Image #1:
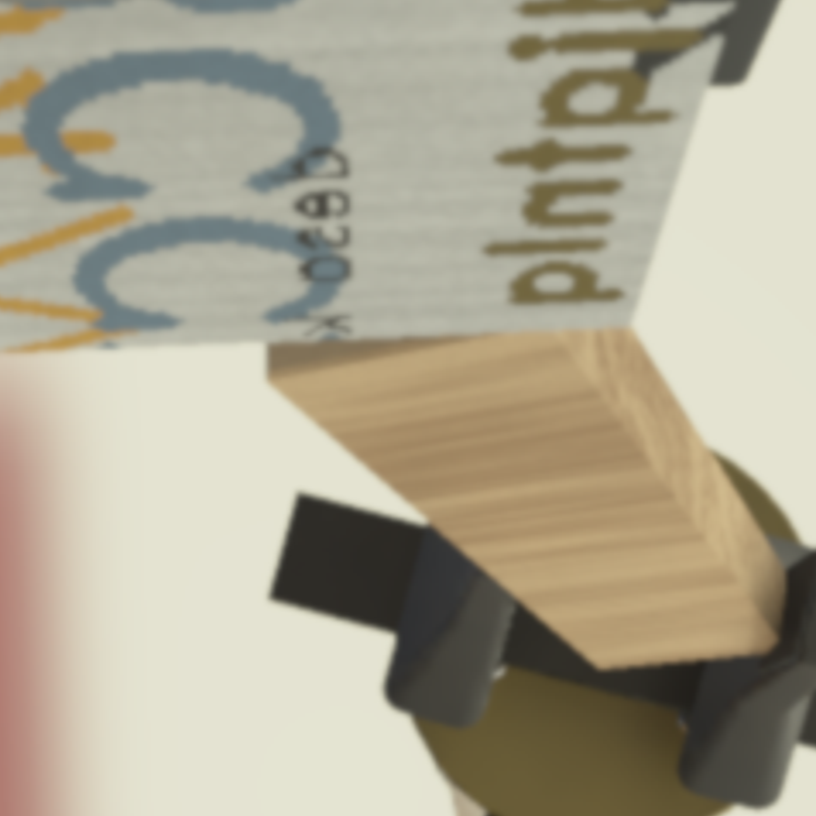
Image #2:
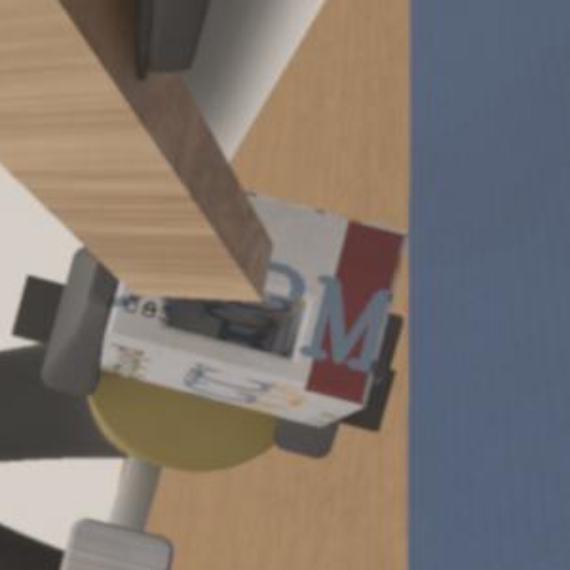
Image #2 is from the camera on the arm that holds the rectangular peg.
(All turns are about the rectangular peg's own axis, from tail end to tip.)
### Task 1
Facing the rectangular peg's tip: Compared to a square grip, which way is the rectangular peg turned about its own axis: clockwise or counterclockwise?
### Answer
Counterclockwise

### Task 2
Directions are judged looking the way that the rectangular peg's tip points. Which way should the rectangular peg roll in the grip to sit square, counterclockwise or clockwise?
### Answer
Counterclockwise

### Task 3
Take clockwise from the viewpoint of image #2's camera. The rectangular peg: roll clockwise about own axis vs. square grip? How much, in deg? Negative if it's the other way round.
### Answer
16
